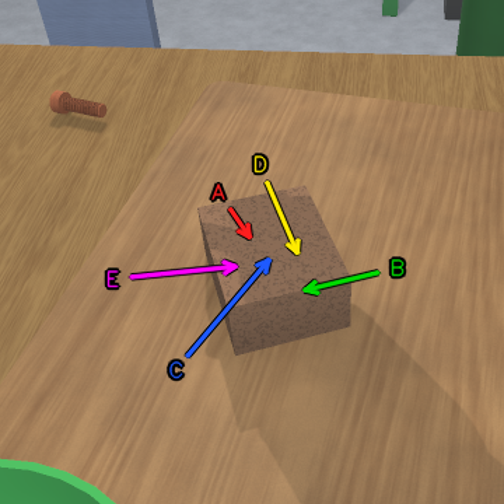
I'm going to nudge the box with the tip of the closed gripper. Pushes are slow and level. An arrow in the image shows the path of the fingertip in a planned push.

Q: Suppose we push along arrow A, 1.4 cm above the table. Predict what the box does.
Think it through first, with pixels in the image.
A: The push goes from (230, 209) to (249, 237).
In the image, it goes mostly down.
The center of mass is at (272, 265).
The push's line passes through the center of mass.
Pushing down, through the center of mass, slides it with almost no turn.
Answer: It slides along with almost no turn.
